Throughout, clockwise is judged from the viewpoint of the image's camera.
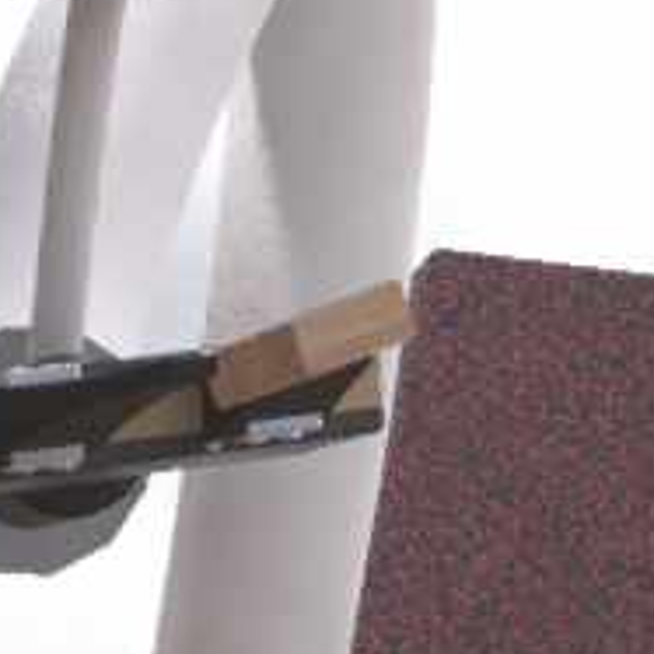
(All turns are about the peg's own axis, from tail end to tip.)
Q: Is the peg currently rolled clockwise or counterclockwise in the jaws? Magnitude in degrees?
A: 14 deg counterclockwise
